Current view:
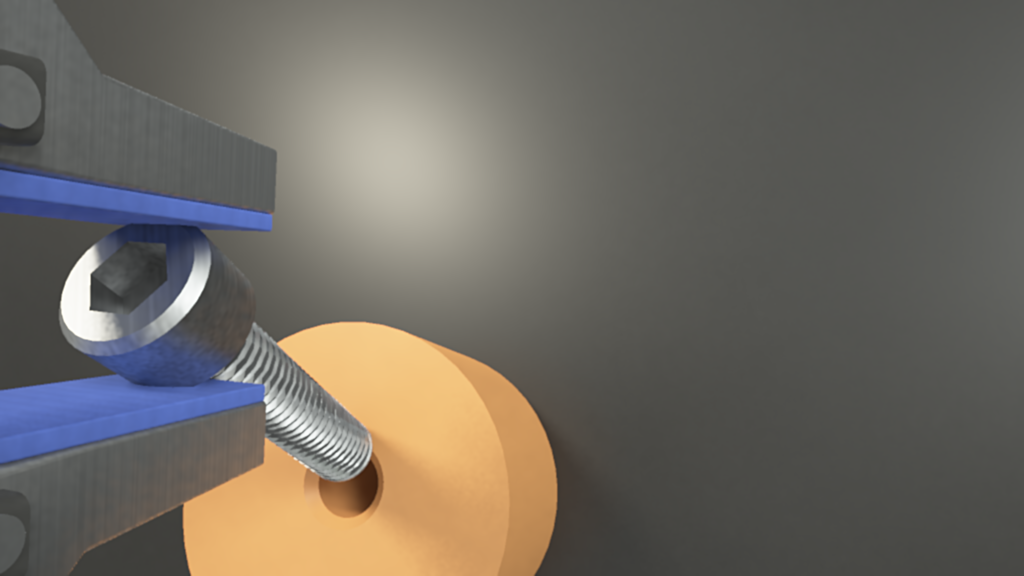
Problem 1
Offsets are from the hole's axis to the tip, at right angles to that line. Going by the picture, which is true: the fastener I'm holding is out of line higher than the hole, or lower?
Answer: higher

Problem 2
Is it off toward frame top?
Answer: Yes

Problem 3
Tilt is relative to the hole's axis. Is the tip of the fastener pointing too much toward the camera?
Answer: No

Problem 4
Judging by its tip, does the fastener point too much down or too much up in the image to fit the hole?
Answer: down

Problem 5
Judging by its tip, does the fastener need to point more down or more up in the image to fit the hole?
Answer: up

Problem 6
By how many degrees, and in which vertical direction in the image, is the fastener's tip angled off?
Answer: 18° down

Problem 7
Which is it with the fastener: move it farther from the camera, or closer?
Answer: Move it farther from the camera, 1 mm.

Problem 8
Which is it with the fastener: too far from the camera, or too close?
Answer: Too close to the camera, 1 mm.
